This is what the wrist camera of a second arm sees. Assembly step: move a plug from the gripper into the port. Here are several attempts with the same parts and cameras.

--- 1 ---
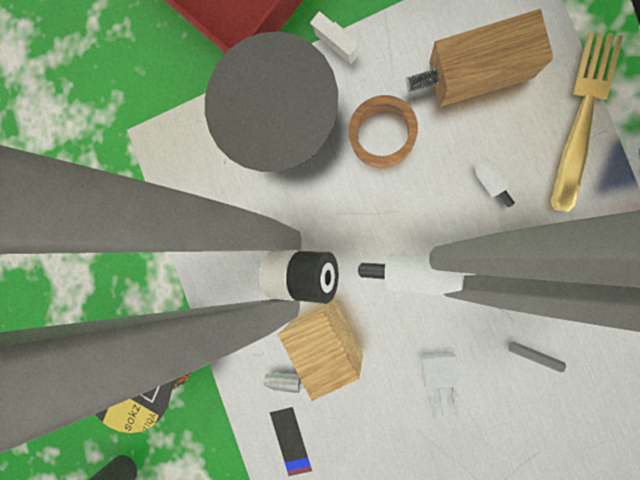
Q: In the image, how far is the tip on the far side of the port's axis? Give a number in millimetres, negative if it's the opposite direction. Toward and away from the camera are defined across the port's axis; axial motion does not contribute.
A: +2.0
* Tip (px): (359, 269)
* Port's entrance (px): (327, 277)
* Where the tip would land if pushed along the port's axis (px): (330, 268)

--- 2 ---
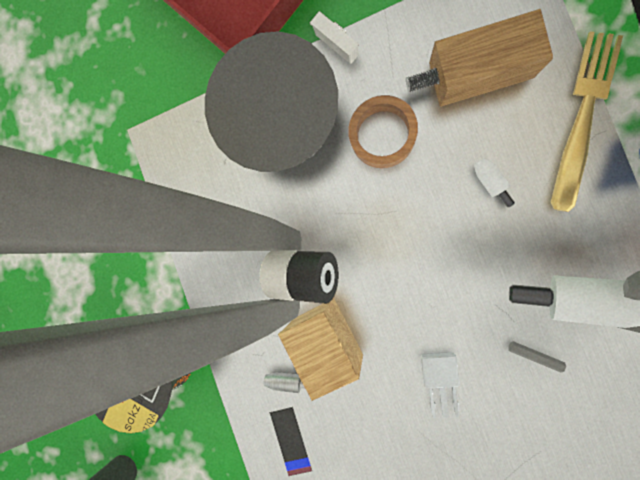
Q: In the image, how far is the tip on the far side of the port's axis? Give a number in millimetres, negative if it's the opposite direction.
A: +0.9
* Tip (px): (509, 293)
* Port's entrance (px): (327, 277)
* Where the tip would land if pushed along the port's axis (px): (328, 281)

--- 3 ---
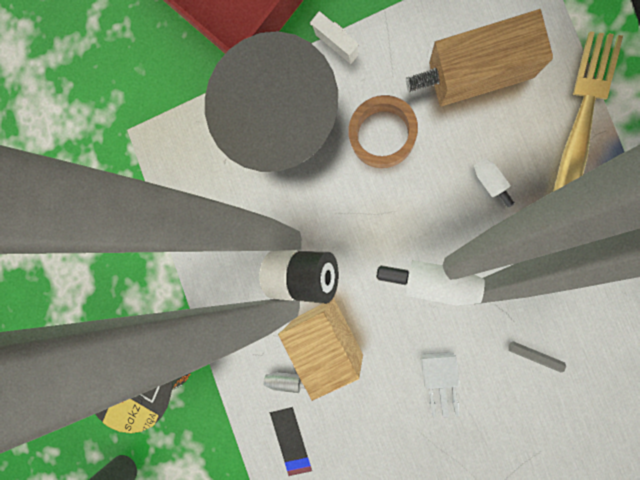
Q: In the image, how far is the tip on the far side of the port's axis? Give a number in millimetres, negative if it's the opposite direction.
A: +3.0
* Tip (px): (377, 272)
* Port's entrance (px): (327, 277)
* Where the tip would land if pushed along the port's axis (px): (331, 269)

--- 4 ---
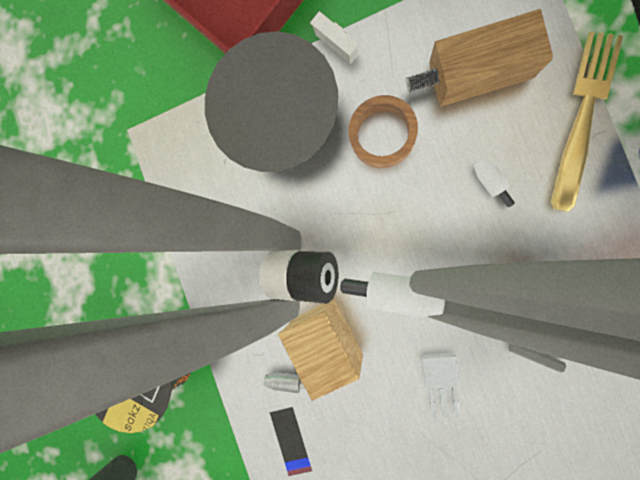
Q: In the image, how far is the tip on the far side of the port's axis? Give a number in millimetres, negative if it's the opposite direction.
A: -1.8
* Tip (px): (341, 285)
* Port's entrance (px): (327, 277)
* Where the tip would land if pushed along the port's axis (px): (325, 284)

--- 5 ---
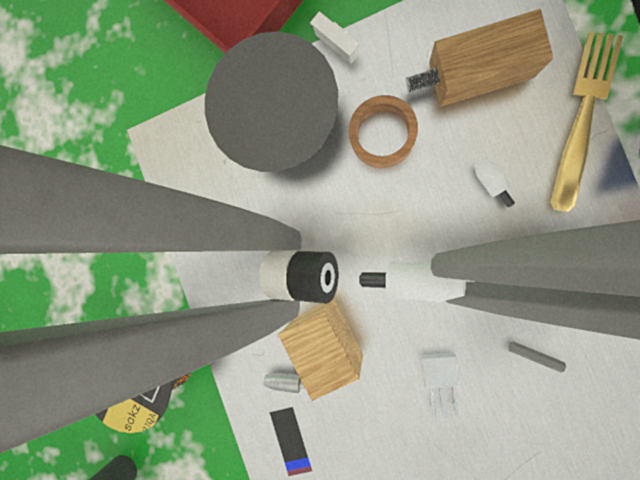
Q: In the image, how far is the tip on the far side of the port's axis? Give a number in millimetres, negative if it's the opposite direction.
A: +1.8
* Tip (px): (360, 279)
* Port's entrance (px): (327, 277)
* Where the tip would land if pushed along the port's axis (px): (330, 277)

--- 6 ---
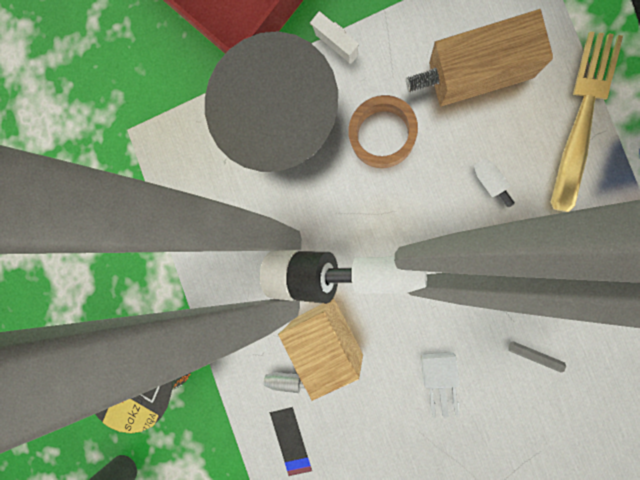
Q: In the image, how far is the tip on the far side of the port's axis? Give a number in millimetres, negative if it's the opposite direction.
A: -1.6
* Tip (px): (327, 275)
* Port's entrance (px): (327, 277)
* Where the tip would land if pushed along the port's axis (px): (326, 275)

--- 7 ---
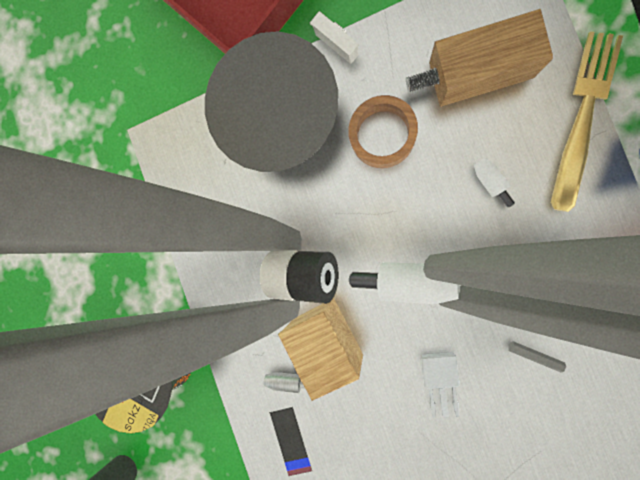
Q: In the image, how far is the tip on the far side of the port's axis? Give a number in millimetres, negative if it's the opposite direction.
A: -5.5
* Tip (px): (350, 279)
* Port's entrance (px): (327, 277)
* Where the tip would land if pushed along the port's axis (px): (320, 277)
